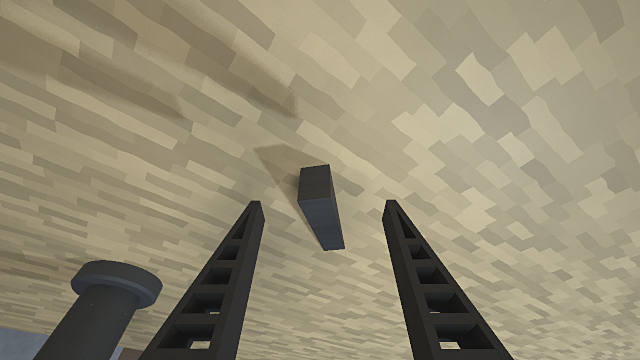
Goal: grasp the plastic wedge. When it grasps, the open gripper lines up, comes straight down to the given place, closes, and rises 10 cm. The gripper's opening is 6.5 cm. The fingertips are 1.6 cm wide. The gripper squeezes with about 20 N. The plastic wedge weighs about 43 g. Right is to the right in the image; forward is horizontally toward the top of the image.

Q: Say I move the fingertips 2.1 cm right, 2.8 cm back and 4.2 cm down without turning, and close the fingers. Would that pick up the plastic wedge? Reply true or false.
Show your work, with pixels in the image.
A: Open fingertips: [307, 194] and [395, 193]
Their height above the table: 1.7 cm
Way in: a finger hits the plastic wedge at [299, 203].
Answer: false

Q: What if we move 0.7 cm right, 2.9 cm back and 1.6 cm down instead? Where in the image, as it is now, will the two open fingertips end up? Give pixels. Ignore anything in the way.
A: [284, 222] and [381, 221]
